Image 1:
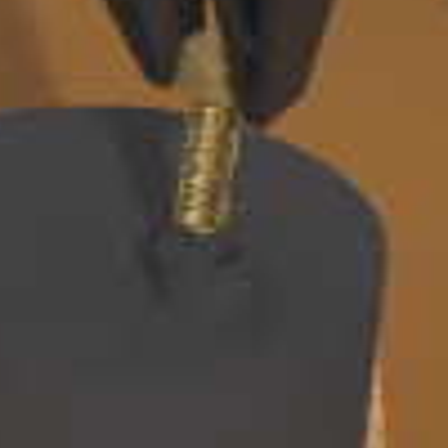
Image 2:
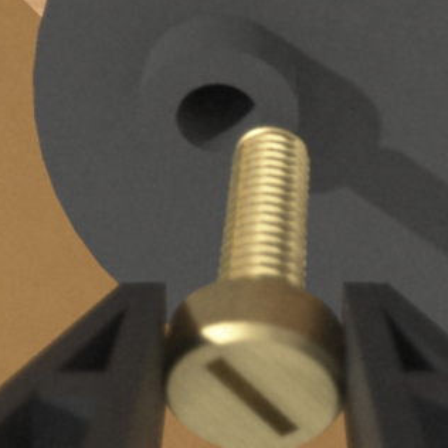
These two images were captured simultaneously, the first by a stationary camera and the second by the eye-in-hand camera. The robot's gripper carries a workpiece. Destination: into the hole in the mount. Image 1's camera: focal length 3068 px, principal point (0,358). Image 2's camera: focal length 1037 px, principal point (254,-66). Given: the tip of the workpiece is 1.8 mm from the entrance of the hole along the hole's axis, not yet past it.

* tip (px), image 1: (198,220)
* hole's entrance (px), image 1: (212,250)
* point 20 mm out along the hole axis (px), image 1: (221,136)
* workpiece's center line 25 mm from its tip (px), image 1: (223,78)
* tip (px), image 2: (271,154)
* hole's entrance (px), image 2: (217,118)
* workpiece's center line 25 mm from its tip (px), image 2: (255,350)
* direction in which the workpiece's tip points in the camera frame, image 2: [0.07, -0.47, 0.88]
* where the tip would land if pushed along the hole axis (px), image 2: (271,144)
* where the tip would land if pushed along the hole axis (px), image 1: (197,229)
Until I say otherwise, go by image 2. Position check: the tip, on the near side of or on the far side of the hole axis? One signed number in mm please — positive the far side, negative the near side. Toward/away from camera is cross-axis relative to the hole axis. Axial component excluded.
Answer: 3.3
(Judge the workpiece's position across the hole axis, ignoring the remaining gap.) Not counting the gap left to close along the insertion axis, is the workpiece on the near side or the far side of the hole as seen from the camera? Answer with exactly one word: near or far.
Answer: far
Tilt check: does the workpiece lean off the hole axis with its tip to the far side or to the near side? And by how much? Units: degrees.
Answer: near side, 3°
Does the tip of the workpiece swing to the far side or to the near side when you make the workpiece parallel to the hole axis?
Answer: far side
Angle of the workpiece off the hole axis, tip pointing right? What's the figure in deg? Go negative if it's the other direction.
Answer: 4
